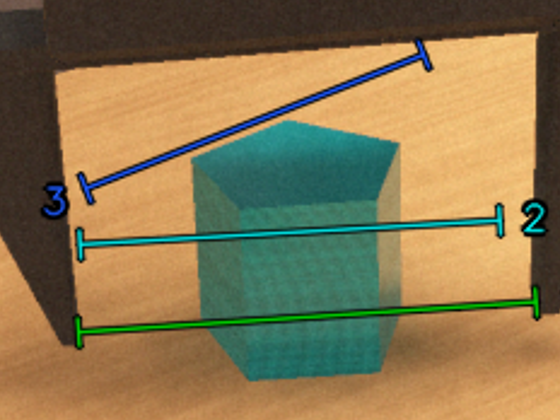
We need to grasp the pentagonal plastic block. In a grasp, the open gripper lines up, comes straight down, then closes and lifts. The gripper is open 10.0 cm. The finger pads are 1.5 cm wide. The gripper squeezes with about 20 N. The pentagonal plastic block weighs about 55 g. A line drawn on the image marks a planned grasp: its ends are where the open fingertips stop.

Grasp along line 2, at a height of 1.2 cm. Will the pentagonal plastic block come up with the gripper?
No
